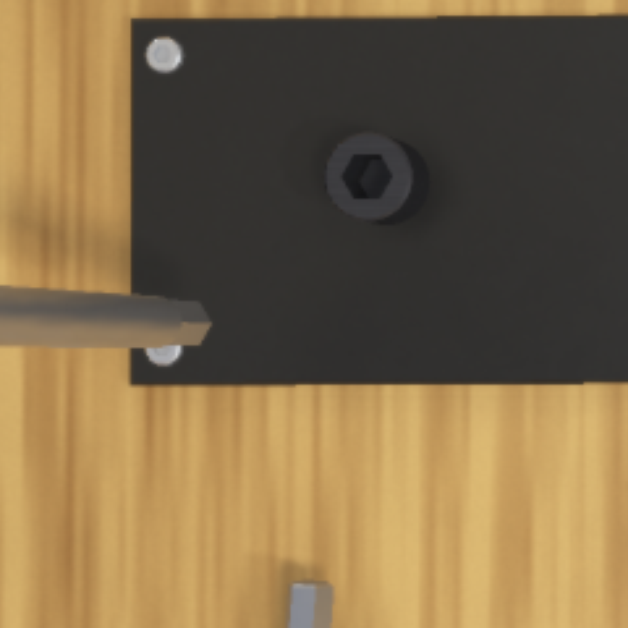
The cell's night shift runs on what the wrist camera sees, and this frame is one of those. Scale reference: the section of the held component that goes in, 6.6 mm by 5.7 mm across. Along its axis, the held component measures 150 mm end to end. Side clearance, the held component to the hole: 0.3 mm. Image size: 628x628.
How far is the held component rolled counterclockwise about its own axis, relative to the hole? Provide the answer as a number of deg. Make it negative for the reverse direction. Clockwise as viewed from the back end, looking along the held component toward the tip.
-0.1

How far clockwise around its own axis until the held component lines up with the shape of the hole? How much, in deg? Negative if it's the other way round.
-0.1

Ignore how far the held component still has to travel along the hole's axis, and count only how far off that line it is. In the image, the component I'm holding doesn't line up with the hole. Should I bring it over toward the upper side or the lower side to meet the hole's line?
upper

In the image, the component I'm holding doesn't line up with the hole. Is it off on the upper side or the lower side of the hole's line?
lower

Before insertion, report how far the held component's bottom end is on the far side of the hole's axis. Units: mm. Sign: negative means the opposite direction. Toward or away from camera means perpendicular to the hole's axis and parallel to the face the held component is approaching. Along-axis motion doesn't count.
14.5

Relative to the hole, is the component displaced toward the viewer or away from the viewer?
Away from the viewer

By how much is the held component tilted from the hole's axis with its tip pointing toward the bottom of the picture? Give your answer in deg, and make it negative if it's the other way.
0.0

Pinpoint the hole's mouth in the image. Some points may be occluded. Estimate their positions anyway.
(367, 176)

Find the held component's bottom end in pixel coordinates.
(188, 323)

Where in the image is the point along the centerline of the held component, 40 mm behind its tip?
(40, 317)

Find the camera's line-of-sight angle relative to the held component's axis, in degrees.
22.4°

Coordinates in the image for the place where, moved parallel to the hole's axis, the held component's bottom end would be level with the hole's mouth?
(239, 325)

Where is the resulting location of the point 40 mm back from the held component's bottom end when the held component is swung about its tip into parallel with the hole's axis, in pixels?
(40, 317)

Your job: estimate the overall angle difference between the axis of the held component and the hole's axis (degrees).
0.0°
